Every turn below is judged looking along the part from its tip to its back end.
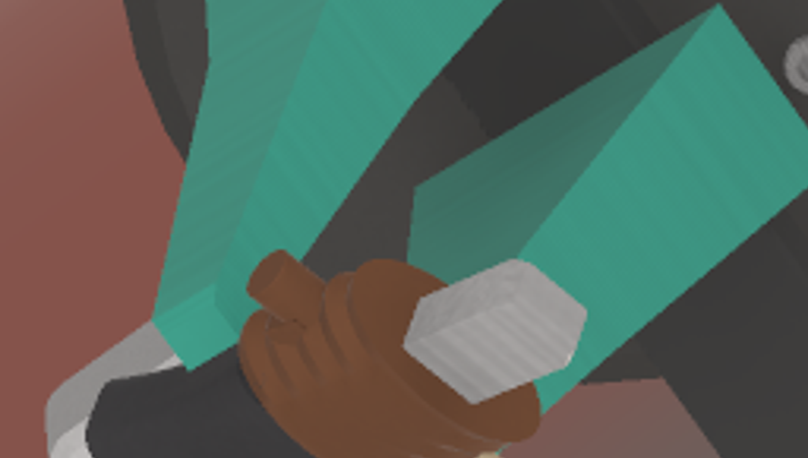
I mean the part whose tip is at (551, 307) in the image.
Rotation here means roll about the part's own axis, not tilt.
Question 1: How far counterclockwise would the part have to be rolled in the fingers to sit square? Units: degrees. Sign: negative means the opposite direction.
-19
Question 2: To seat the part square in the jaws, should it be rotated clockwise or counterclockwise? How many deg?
19° clockwise
